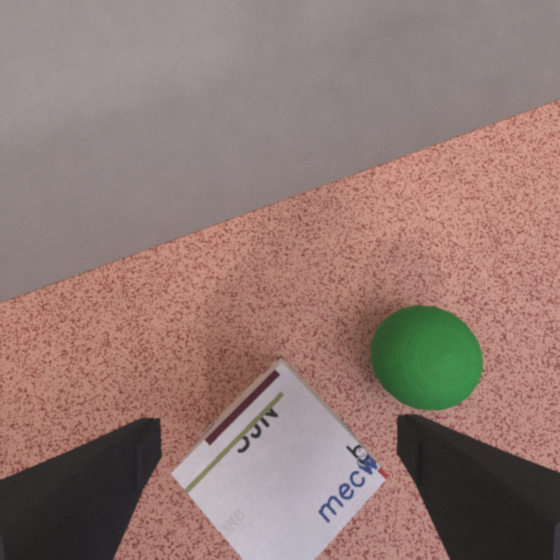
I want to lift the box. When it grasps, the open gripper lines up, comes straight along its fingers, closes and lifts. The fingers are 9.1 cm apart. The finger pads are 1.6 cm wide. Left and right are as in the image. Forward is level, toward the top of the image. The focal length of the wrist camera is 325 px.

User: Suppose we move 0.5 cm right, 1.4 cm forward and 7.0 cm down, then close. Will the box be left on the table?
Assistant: Yes

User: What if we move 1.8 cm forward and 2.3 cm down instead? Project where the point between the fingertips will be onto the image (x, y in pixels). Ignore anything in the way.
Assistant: (279, 379)

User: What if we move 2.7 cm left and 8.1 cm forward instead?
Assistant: (217, 235)

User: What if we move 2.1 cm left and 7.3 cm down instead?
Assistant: (244, 400)

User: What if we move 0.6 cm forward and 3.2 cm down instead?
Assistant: (279, 403)

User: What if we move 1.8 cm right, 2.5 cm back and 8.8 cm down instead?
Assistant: (307, 436)

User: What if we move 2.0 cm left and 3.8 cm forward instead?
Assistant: (229, 335)

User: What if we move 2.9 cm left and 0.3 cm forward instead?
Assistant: (204, 428)
